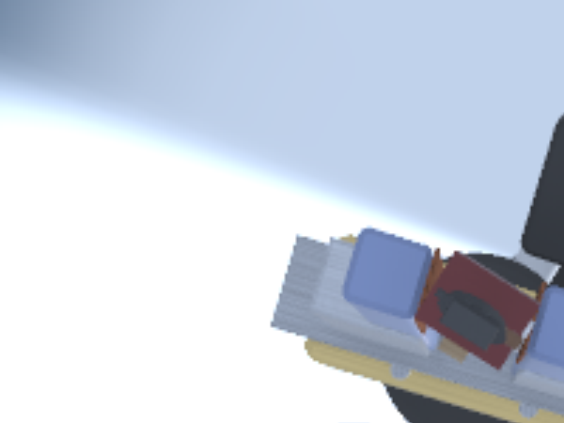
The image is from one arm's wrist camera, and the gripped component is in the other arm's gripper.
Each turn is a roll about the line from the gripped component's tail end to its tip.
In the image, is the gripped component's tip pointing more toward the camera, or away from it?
Toward
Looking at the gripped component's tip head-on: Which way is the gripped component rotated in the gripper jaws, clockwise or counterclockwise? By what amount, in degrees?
15 deg clockwise
